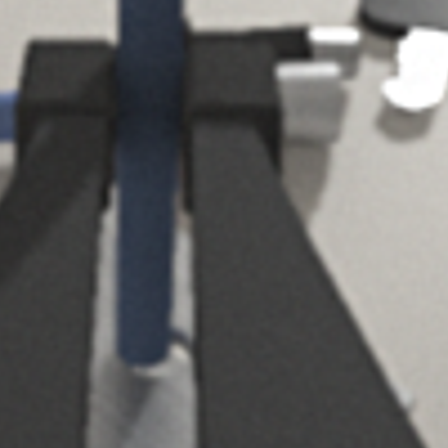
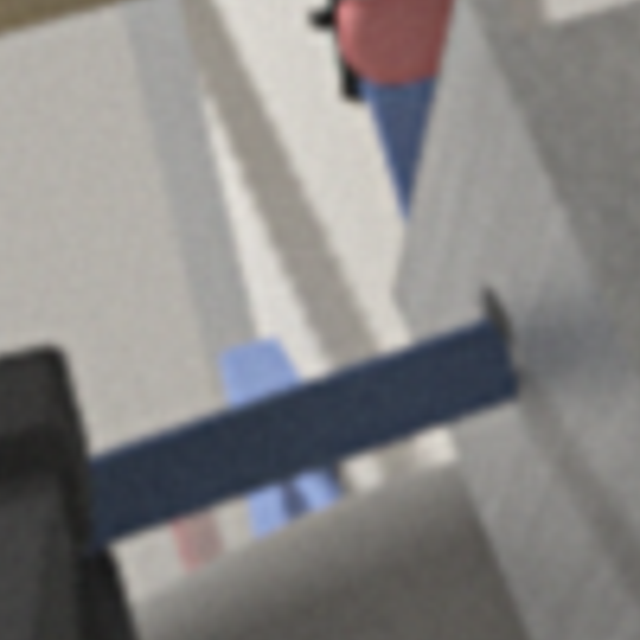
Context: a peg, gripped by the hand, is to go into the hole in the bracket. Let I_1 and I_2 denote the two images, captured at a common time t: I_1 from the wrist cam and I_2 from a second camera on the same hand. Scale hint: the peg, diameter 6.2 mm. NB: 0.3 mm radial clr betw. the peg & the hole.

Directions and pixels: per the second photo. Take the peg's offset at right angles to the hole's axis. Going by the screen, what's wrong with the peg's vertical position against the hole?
It's low

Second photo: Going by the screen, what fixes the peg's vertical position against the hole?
Bring it higher

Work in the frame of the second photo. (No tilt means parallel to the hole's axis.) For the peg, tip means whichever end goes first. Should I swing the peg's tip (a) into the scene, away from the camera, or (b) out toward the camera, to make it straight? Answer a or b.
b

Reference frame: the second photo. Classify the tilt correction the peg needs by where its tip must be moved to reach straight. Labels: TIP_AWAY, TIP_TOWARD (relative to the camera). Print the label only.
TIP_TOWARD

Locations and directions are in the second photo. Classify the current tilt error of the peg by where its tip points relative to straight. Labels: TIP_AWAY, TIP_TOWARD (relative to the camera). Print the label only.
TIP_AWAY

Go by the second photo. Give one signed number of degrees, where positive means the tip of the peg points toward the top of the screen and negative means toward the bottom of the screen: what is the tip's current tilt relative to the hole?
3
